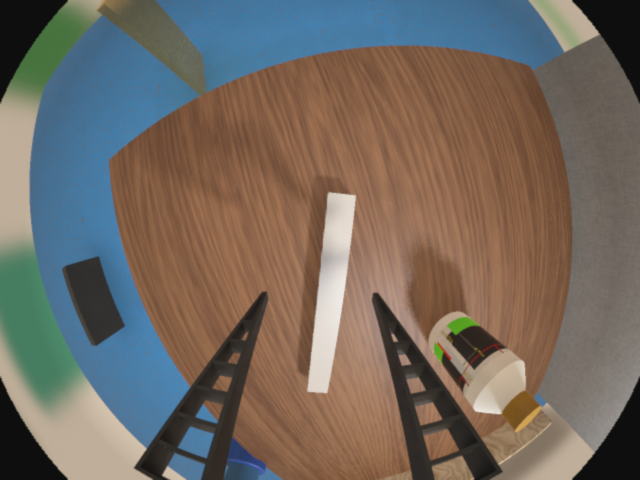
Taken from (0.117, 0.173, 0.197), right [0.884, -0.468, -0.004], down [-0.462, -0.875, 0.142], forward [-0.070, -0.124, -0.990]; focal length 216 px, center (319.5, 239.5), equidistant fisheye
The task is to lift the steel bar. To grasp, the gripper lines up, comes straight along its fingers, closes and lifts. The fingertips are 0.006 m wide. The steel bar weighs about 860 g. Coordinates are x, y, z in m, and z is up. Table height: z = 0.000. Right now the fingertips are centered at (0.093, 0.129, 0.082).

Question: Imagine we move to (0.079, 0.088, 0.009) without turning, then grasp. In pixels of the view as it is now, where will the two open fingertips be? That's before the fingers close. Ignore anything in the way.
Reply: (295, 308) and (358, 308)

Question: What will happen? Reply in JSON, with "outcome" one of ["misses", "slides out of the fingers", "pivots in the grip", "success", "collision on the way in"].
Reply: {"outcome": "success"}

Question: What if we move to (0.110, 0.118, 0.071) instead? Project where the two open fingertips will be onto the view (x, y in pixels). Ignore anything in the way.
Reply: (304, 292) and (398, 291)

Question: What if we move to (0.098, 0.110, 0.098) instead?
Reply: (288, 333) and (399, 330)
